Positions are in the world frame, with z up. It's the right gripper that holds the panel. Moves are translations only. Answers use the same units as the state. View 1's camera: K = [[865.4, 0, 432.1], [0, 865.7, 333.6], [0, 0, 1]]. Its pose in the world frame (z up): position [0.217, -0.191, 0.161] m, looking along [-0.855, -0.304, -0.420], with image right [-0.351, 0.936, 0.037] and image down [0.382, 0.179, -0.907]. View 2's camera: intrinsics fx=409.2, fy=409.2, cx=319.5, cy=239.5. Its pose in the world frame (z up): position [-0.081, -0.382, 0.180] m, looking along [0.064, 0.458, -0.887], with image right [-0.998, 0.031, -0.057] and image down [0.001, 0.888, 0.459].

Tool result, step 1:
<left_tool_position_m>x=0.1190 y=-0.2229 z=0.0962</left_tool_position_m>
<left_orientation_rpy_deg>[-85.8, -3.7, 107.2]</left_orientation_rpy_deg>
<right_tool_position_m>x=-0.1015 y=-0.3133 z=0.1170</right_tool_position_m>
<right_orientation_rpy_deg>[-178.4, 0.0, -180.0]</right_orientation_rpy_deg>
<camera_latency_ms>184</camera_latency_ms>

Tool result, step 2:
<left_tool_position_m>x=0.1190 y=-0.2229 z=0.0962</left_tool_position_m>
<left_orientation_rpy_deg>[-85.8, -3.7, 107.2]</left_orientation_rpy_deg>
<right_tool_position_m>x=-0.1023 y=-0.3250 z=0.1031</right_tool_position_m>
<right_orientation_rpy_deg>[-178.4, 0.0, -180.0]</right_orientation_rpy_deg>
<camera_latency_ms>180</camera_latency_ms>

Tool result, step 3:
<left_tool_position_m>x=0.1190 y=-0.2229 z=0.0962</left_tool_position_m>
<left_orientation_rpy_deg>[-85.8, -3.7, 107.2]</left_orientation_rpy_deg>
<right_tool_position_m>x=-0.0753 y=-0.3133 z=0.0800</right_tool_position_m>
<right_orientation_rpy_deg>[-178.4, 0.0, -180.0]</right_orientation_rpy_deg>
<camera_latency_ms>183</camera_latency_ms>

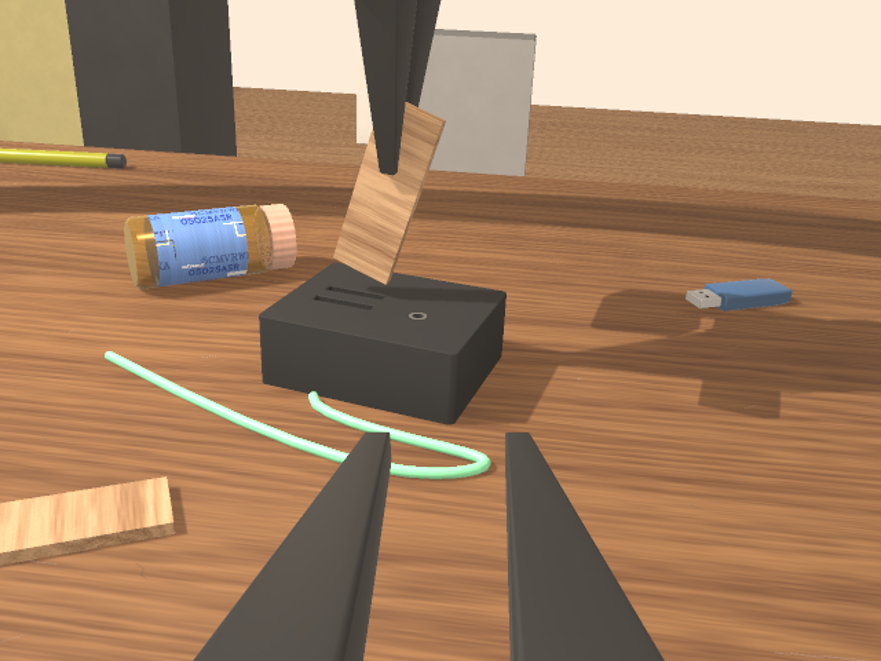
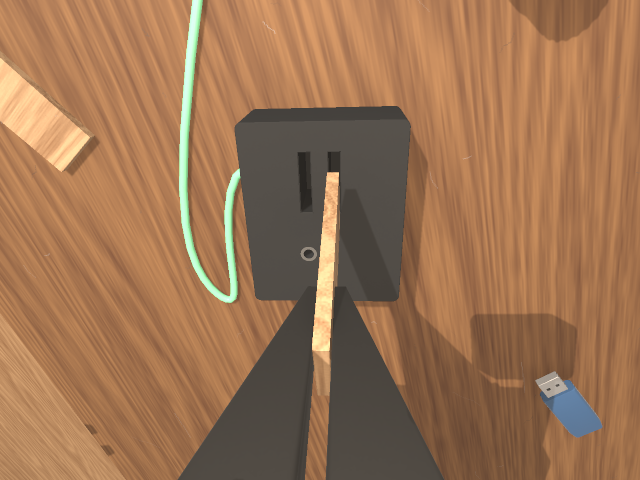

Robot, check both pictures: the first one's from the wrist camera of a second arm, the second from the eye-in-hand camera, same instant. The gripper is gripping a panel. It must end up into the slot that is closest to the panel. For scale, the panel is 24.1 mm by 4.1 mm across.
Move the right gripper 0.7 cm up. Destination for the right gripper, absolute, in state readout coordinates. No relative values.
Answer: x=-0.0753 y=-0.3133 z=0.0870
